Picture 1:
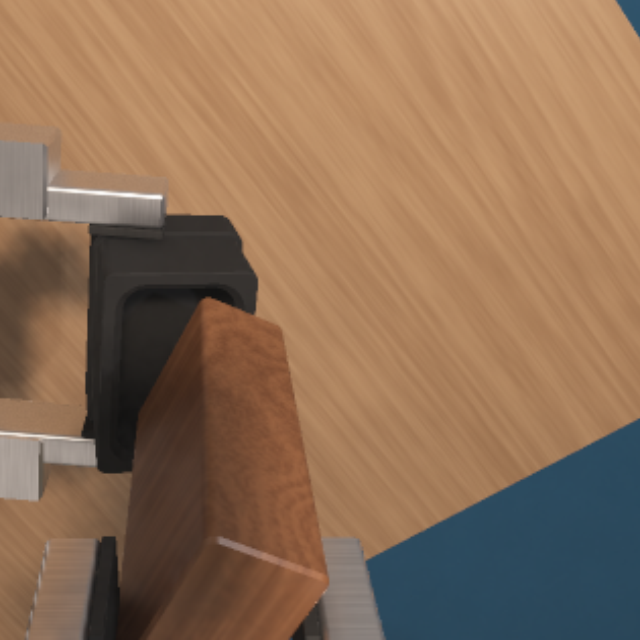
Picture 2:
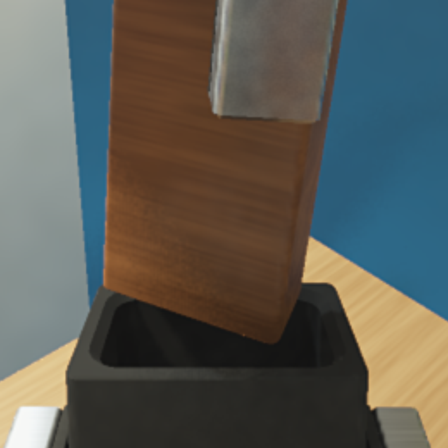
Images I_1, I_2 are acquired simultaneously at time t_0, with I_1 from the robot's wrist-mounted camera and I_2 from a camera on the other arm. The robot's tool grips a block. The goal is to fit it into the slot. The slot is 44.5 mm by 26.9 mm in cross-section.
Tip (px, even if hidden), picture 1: (208, 373)
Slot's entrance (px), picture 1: (176, 376)
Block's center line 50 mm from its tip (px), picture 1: (212, 553)
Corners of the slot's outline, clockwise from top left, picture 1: (124, 292), (238, 291), (223, 451), (116, 457)
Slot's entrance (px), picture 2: (217, 322)
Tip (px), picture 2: (203, 288)
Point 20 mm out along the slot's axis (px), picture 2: (217, 229)
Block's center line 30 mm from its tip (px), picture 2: (216, 161)
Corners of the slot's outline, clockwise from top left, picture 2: (118, 291), (316, 291), (339, 361), (95, 361)
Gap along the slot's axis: 0.0040 m
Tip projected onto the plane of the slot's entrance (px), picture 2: (203, 305)
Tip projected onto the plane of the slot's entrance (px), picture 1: (205, 364)

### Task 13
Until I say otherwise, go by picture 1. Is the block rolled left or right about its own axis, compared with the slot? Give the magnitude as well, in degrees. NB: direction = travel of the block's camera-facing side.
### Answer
Right, 21°

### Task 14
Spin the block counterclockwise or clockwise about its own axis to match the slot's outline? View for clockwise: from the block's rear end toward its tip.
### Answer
Counterclockwise

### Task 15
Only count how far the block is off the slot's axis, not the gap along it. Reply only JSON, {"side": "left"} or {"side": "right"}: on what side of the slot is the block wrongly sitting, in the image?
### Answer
{"side": "right"}

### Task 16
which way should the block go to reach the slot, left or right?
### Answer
left

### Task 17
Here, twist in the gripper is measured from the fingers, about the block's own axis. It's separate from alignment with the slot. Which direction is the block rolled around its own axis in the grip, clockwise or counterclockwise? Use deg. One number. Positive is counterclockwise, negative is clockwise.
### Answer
-26

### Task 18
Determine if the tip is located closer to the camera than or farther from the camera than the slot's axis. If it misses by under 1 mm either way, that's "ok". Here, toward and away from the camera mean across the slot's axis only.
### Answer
ok

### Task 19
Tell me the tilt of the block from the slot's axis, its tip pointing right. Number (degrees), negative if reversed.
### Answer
11

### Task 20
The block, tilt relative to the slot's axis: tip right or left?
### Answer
Right

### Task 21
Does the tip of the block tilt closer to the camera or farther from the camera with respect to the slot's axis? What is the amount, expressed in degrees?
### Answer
Closer, 2°

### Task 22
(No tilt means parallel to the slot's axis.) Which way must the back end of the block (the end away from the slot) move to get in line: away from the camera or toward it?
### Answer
Toward it
